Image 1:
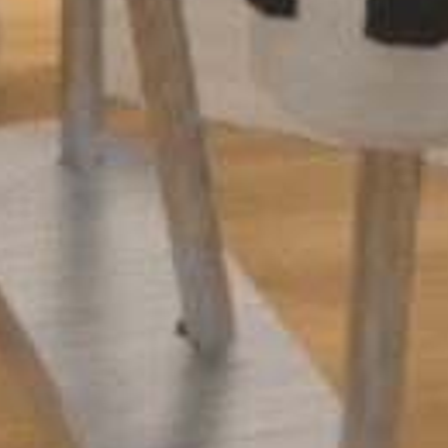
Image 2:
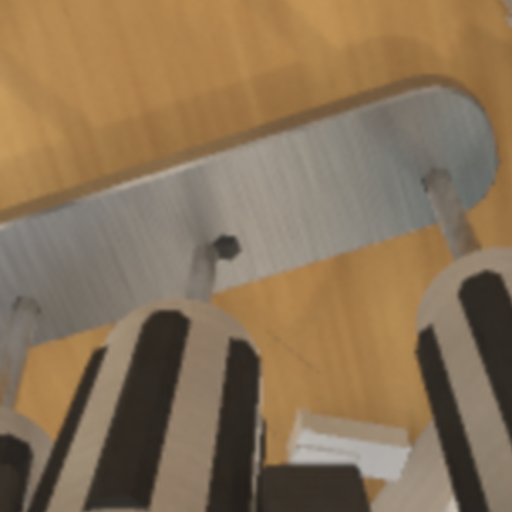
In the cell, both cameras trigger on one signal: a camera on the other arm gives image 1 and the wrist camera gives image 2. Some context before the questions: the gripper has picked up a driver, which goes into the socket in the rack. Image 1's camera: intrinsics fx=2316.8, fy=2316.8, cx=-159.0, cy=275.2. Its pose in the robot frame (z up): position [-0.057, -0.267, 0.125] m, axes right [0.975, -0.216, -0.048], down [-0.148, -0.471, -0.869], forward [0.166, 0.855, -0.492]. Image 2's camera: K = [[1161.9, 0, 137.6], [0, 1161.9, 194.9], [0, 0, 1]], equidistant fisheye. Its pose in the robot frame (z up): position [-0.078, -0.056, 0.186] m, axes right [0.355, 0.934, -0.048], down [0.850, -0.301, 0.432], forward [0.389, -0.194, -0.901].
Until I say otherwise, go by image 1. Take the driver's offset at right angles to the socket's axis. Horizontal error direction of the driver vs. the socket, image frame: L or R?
R

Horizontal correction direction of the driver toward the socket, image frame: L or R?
L

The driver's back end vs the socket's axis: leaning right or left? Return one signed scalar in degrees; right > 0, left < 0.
-10

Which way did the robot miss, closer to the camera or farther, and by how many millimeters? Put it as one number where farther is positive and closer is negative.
-3 mm

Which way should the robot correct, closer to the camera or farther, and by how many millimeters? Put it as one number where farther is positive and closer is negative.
+3 mm

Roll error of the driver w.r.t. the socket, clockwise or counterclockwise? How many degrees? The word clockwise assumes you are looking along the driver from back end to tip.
Can't tell exactly from this view: somewhere between 35° clockwise and 6° clockwise. A closer look or another angle would help.

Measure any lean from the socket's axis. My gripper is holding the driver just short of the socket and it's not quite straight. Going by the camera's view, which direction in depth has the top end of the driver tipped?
Toward the camera

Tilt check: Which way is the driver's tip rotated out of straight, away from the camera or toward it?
The tip is rotated 5° away from the camera.
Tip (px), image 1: (213, 343)
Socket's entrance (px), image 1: (200, 329)
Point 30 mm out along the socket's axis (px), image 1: (209, 48)
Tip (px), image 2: (206, 254)
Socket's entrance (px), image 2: (226, 247)
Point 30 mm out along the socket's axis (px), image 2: (230, 340)
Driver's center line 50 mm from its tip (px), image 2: (180, 374)
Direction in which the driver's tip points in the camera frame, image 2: [0.12, -0.27, 0.95]
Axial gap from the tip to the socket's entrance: 0 mm
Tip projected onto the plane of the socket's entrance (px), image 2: (206, 253)
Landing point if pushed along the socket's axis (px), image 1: (213, 347)
